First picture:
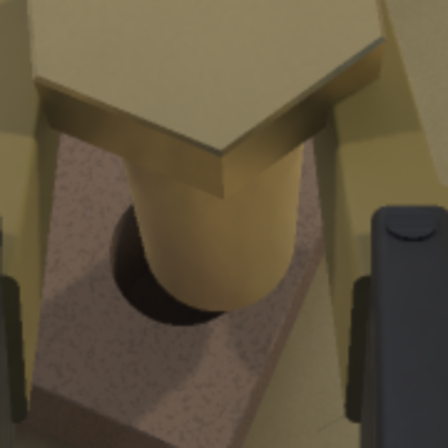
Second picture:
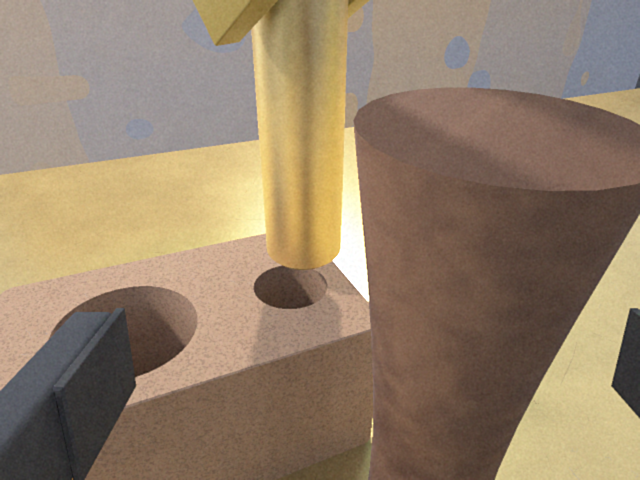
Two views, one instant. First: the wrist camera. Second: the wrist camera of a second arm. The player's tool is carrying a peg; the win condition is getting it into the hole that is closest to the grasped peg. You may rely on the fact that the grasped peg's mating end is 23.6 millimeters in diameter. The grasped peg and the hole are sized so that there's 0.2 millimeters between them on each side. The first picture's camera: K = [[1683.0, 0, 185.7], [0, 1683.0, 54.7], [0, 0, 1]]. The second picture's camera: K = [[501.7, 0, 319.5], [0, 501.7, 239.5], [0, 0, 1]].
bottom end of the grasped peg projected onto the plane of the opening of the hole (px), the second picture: [304, 278]
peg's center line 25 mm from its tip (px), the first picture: [216, 195]
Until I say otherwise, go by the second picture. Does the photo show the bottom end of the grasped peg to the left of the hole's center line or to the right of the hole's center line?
right
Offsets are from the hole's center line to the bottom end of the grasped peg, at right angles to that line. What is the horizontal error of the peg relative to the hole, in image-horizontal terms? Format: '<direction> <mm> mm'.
right 4 mm
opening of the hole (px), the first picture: [182, 253]
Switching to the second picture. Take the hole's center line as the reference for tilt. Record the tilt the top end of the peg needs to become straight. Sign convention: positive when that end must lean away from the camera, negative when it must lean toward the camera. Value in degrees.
2°
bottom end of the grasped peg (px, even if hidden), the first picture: [219, 240]
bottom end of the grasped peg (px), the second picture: [304, 251]
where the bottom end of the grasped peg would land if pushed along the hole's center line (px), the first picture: [218, 257]
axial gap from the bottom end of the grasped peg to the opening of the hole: 11 mm
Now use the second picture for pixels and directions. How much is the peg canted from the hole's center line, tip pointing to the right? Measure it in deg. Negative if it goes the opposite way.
1
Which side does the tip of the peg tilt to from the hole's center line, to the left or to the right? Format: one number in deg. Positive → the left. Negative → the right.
-1
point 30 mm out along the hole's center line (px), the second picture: [289, 203]
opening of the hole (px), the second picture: [290, 285]
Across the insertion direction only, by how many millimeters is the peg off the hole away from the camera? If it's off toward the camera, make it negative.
+4 mm
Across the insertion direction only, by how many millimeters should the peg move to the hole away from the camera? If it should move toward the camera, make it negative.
-4 mm
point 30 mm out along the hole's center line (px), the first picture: [182, 200]
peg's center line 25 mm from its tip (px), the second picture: [302, 181]
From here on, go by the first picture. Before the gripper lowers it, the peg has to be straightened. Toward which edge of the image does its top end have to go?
Right
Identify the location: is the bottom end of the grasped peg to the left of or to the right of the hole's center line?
right
